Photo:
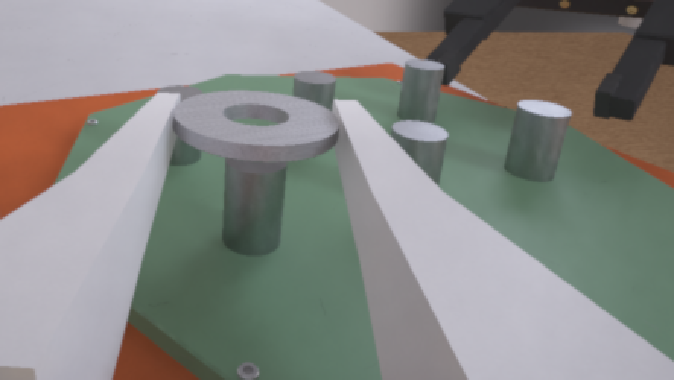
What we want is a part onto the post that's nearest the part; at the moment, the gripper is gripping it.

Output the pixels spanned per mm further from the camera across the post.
1.5
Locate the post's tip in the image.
(256, 159)
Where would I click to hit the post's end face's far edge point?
(256, 146)
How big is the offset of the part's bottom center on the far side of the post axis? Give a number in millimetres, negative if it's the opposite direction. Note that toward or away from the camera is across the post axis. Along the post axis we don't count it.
-0.2
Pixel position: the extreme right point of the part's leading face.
(337, 135)
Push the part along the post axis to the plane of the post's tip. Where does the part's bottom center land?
(253, 159)
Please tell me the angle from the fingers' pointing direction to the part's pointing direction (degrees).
95
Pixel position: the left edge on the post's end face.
(225, 157)
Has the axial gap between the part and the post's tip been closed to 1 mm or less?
No
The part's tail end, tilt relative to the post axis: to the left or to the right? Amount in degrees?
1 degree right
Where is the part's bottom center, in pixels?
(254, 129)
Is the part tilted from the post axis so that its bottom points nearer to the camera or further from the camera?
Nearer
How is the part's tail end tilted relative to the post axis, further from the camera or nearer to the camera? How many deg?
2 degrees further
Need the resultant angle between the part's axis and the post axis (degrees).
3
